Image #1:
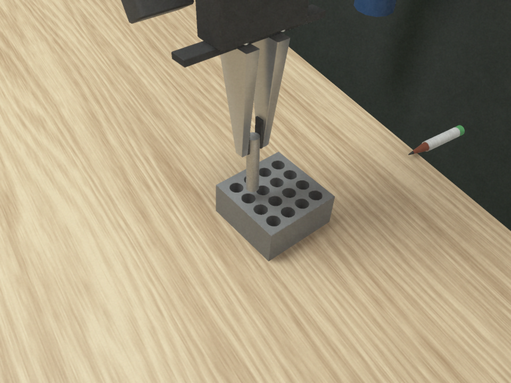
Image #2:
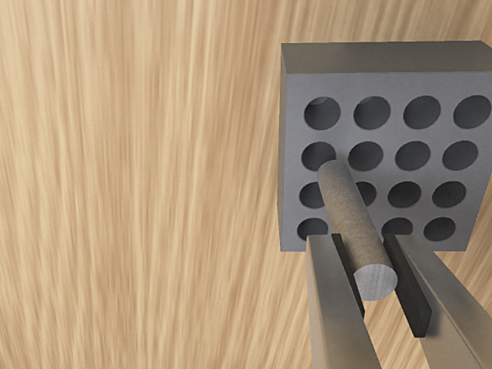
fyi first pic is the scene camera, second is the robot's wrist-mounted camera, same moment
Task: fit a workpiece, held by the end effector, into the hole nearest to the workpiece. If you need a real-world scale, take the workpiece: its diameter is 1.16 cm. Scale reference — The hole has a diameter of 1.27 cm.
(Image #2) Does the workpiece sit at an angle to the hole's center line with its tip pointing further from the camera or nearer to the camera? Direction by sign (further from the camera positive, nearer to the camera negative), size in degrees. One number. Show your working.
If it were straight, the workpiece would be seen about 33° from end-on
It's seen about 29° from end-on
Its rear end leans 33 - 29 = 4° nearer to the camera, so its tip points further from the camera
Answer: 4

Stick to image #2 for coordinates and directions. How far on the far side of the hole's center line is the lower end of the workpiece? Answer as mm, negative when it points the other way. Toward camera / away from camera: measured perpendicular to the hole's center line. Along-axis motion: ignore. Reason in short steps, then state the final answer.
Image #2: tip at (333, 174), hole at (318, 157)
Image #1: tip at (252, 187), hole at (248, 198)
Let g be the gap along the axis, d the offset away from image #2's camera, and s the offset to the right in image #2
s ≈ 3.4 mm
In image #2 it looks 7.1 mm out along the axis: 0.51 g + 0.86 d - 0.02 s = 7.1
In image #1 it looks 9.6 mm out along the axis: 0.7 g - 0.37 d + 0.62 s = 9.6
Solving: g = 11.5 mm, d = 1.5 mm
Answer: 1.5

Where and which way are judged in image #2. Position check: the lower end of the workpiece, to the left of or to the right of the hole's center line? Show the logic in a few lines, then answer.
Tip at (333, 174), hole at (318, 157)
Gap along the axis ≈ 11.6 mm
Pushed straight in, it lands at (328, 158)
Its miss has a component of 9.2 px to the right
Scale that way ≈ 2.74 px/mm
Offset = 9.2 / 2.74 = 3.4 mm
Answer: right

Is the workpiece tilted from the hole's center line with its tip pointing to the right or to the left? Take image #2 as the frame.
left
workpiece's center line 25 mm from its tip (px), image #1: (252, 166)
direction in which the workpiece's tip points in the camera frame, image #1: [-0.01, 0.75, 0.66]
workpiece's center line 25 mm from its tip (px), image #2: (347, 213)
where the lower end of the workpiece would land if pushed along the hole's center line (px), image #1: (251, 196)

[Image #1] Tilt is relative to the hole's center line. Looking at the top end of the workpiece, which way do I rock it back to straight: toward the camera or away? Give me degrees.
Toward the camera, 4°

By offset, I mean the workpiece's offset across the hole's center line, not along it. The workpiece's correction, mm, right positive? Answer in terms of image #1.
-3.0 mm

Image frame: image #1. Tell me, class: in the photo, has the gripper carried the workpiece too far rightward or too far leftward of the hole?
It has carried it too far rightward.
